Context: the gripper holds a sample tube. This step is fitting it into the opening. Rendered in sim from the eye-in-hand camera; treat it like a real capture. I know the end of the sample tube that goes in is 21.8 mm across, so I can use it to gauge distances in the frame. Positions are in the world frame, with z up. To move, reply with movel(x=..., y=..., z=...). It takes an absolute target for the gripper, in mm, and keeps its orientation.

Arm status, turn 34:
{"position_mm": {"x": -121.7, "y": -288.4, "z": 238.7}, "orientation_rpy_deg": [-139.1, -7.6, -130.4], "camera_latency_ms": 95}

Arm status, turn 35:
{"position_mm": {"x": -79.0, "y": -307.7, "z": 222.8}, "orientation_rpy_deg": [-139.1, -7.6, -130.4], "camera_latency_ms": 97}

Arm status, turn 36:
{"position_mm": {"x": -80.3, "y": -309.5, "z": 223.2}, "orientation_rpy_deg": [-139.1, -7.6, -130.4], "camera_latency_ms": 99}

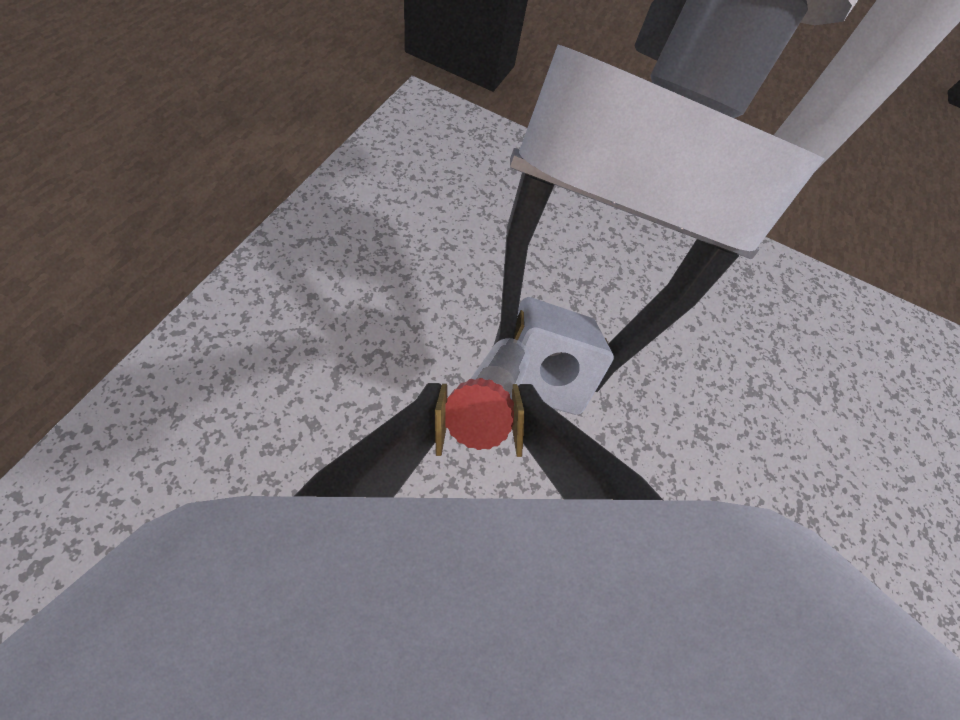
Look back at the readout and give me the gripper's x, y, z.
{"x": -80.3, "y": -309.5, "z": 223.2}
